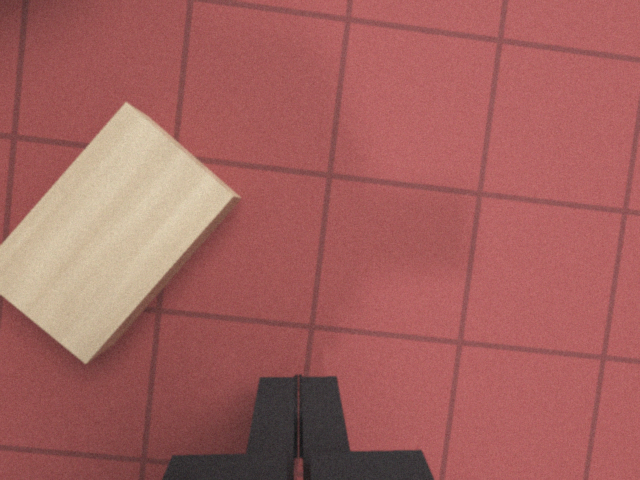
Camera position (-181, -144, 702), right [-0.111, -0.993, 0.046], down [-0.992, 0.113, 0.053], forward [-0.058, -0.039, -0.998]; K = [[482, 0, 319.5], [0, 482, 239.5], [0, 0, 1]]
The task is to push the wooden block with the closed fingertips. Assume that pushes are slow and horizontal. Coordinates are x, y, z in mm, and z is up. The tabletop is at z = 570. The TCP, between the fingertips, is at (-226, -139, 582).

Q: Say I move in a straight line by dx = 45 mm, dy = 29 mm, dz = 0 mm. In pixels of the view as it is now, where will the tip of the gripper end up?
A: (159, 231)

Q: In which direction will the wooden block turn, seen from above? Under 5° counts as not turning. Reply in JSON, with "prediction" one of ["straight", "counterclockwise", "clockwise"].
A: {"prediction": "counterclockwise"}
